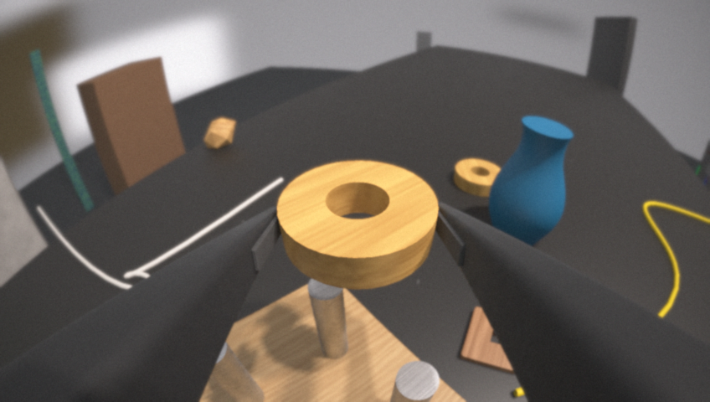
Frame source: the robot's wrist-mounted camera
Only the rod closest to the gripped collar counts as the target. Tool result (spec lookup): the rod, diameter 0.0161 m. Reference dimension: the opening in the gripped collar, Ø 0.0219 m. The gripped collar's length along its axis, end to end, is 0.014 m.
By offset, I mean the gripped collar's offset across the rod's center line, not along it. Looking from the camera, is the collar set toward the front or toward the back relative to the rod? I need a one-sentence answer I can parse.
It is set toward the front.

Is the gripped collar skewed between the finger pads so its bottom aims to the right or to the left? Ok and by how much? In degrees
left, 1°

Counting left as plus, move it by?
15.1 mm

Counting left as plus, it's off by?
-15.1 mm
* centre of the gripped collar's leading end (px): [357, 230]
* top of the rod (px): [325, 286]
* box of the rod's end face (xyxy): [307, 272, 342, 300]
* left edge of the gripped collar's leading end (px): [284, 235]
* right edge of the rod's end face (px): [342, 284]
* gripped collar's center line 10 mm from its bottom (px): [357, 209]
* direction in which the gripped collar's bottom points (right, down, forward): [0.02, 0.81, 0.58]
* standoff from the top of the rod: 35.0 mm
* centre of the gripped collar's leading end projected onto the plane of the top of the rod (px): [359, 289]
